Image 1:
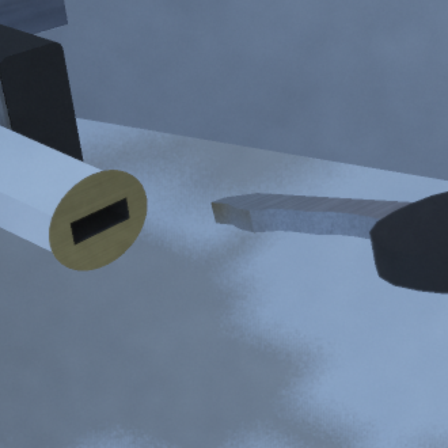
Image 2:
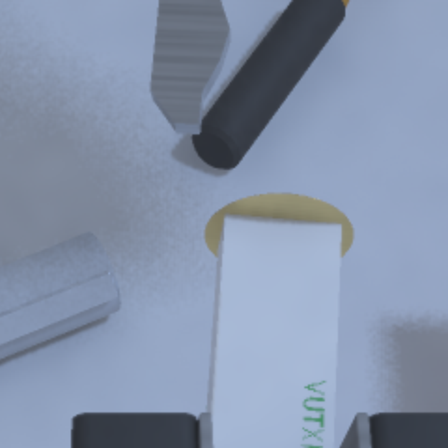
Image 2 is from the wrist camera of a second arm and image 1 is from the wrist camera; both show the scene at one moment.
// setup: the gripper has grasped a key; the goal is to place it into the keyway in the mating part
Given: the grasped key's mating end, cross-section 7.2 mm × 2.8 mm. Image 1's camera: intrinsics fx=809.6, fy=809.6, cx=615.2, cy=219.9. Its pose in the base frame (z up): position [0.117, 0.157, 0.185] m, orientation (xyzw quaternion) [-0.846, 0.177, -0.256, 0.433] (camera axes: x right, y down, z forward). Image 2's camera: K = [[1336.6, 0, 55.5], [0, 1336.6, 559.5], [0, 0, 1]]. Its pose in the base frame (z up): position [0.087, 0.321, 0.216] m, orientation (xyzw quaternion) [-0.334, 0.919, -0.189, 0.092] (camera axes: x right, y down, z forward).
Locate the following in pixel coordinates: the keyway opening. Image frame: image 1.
[100, 220]

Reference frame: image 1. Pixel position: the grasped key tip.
[220, 210]

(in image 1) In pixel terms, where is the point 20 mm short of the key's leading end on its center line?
[341, 219]

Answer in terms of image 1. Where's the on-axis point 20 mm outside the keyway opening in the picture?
[229, 279]

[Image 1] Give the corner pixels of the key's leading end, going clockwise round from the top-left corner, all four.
[210, 202], [224, 197], [229, 218], [215, 223]

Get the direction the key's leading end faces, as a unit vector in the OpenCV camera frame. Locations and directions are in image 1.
[-0.91, -0.06, 0.40]

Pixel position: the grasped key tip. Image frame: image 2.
[187, 128]

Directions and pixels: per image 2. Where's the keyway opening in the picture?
[278, 236]

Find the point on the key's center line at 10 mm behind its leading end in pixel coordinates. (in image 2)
[198, 19]

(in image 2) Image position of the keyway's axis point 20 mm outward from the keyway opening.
[288, 53]

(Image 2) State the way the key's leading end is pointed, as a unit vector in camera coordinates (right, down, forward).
[-0.10, 0.99, 0.01]

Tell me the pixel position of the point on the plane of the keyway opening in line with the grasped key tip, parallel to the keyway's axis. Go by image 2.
[179, 221]

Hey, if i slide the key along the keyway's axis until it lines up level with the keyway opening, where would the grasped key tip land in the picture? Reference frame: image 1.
[161, 184]

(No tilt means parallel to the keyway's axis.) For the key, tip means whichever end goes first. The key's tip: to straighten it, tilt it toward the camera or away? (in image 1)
Toward, by 14°.

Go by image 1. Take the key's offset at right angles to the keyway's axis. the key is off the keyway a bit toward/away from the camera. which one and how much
away, 5.5 mm

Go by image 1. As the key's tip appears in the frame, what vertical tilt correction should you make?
Tip tilted up

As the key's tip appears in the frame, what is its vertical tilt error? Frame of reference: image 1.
Tip tilted down

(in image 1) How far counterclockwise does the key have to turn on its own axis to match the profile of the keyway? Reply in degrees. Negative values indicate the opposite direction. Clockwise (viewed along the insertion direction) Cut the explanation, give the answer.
7

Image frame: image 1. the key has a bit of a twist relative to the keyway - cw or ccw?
cw
